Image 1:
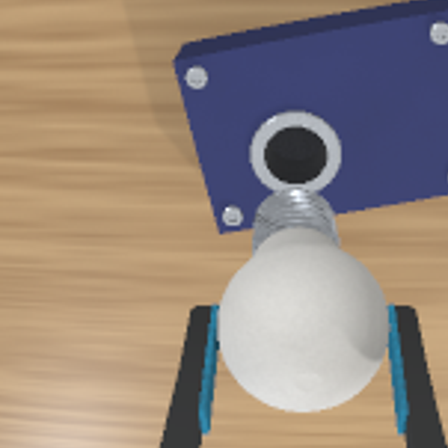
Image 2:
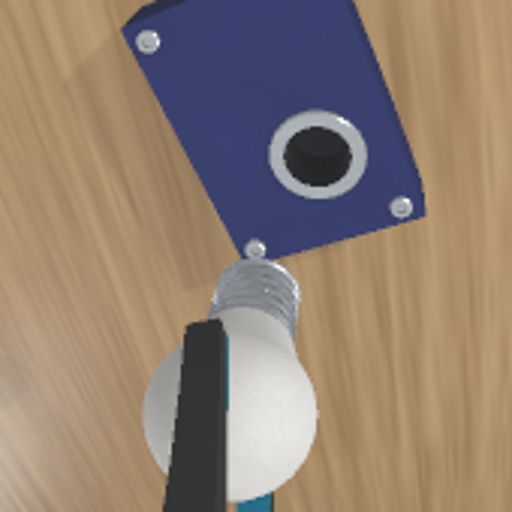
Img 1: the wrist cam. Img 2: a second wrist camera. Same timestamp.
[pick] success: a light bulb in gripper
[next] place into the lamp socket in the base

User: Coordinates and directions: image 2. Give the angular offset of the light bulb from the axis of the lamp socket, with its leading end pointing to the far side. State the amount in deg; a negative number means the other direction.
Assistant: 3
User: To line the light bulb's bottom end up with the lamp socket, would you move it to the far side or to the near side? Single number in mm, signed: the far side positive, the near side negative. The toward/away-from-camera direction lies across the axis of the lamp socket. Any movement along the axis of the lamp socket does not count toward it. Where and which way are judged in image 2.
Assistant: -3
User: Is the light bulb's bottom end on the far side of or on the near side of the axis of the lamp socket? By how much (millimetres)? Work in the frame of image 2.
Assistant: Far side, 3 mm
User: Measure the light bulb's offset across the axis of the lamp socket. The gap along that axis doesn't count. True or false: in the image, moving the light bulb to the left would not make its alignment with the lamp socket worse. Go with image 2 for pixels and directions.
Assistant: False
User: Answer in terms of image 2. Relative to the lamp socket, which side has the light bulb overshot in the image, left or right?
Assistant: Left
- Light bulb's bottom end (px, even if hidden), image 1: (293, 223)
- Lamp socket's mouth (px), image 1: (295, 155)
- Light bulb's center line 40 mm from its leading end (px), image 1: (305, 345)
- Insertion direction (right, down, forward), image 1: [0.00, -0.42, 0.91]
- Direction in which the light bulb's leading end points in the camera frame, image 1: [-0.06, -0.42, 0.90]
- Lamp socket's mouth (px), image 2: (317, 157)
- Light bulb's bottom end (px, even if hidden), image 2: (258, 291)
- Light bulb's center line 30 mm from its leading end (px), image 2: (234, 394)
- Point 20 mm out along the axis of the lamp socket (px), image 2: (312, 197)
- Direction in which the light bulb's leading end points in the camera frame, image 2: [0.16, -0.53, 0.83]
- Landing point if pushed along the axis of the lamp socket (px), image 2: (284, 161)
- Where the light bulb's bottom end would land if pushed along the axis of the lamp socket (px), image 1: (296, 126)
